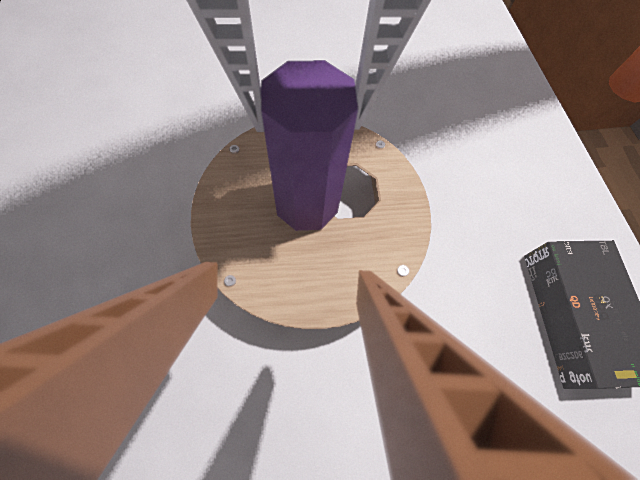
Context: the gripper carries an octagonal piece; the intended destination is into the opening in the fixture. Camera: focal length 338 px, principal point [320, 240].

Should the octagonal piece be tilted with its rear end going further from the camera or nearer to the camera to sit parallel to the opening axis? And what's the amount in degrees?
0 degrees
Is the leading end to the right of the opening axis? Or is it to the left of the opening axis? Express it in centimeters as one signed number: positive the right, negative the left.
-2.51
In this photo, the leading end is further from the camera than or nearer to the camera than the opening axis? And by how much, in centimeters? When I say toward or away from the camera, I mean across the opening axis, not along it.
nearer, 1.46 cm
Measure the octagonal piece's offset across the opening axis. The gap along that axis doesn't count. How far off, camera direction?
14.6 mm too close to the camera.
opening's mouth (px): [347, 189]
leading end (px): [306, 203]
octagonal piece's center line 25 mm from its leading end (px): [307, 181]
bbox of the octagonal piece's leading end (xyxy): [276, 177, 337, 230]
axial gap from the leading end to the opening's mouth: 0.17 cm
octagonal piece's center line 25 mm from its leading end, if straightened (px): [307, 181]
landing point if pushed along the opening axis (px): [306, 204]
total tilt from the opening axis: 0 degrees
